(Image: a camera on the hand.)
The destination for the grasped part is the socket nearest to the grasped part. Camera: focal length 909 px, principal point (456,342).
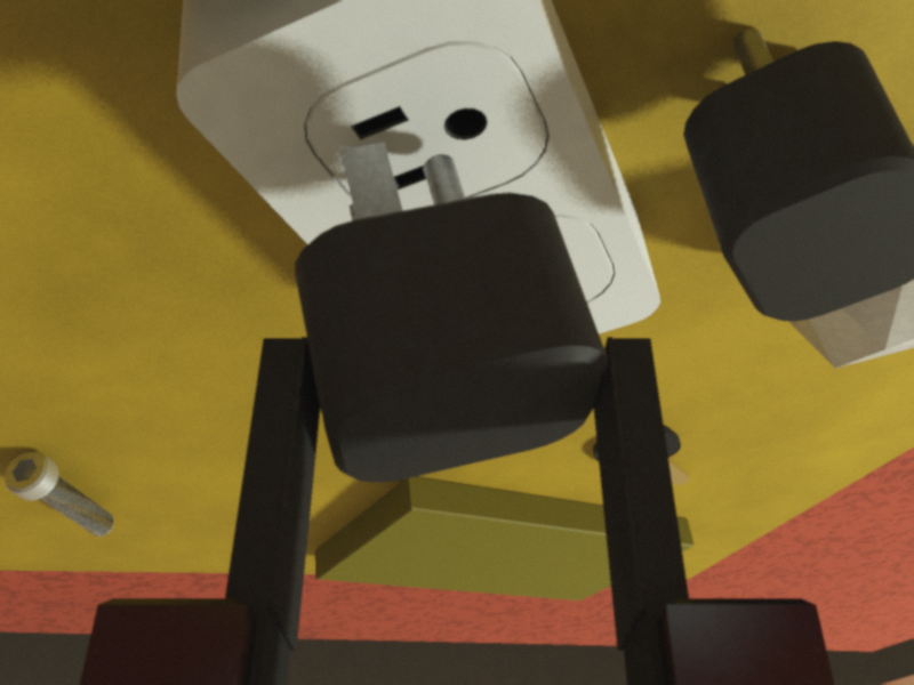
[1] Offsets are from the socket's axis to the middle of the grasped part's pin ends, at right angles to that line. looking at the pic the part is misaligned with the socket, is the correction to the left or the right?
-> to the right
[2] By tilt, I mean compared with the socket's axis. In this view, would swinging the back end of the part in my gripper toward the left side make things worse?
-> No
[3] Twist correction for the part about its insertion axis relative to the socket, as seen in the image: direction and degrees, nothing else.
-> counterclockwise 23°
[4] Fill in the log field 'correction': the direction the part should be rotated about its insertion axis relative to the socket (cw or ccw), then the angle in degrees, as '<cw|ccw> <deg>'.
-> ccw 23
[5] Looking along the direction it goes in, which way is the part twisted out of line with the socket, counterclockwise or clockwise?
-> It's twisted 23° clockwise out of line.
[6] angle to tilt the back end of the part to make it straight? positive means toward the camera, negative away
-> +3°
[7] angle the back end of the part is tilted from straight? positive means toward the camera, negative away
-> -3°
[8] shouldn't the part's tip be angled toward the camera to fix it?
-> no
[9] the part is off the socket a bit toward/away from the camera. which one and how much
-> away, 2 mm
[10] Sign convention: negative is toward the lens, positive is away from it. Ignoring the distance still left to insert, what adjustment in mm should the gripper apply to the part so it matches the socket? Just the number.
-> -2
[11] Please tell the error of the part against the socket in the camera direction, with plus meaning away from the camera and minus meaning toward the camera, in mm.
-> +2 mm
